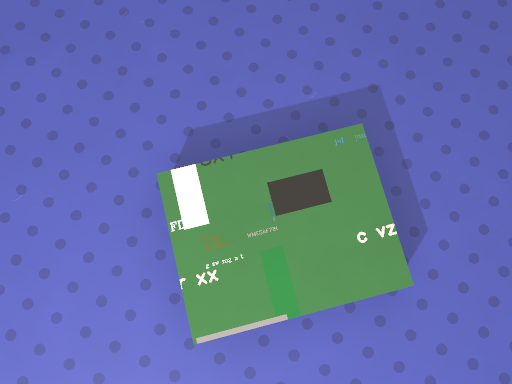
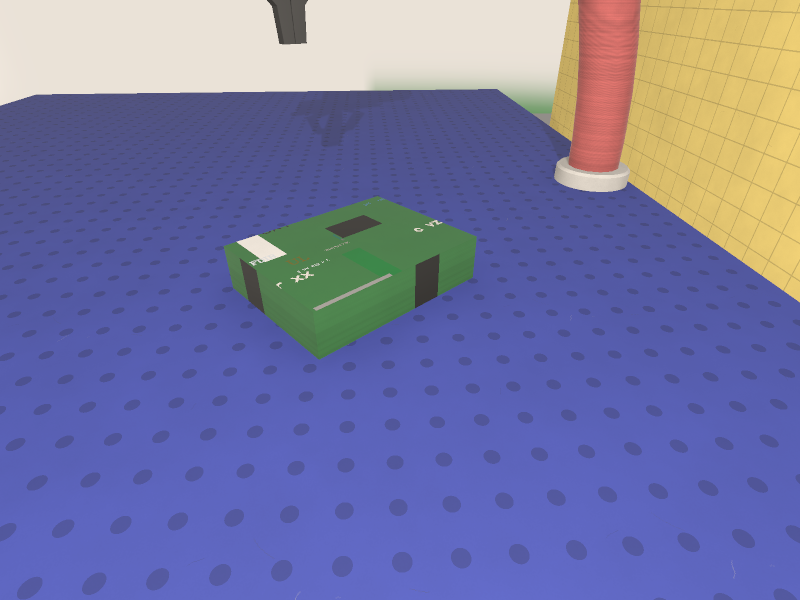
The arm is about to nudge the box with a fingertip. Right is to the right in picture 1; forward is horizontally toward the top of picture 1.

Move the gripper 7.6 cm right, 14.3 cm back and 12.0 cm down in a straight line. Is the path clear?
Yes
